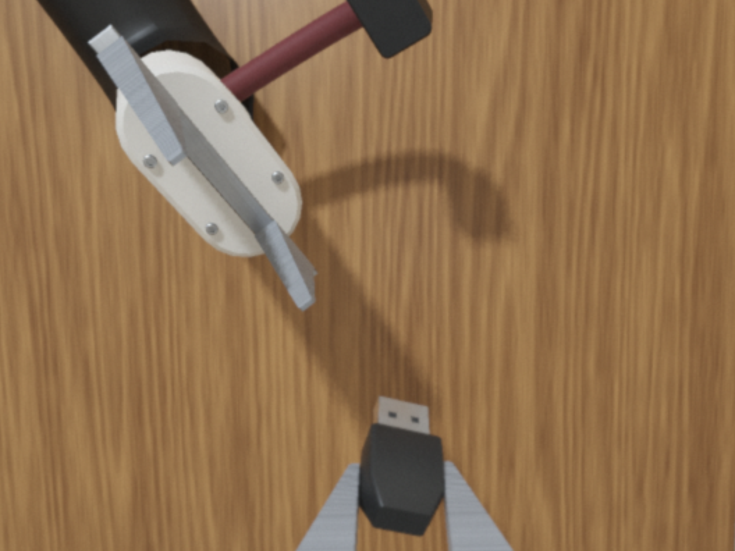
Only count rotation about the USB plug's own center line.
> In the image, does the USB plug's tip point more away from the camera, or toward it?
Away
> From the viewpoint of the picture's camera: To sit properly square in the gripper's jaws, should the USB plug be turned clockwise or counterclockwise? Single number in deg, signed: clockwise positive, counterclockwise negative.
-17
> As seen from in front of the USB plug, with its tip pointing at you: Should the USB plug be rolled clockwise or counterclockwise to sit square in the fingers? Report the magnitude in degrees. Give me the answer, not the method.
17° clockwise
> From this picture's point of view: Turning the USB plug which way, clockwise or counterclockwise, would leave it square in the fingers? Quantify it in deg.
17° counterclockwise
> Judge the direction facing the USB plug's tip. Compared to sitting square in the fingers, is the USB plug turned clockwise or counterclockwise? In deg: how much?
17° counterclockwise
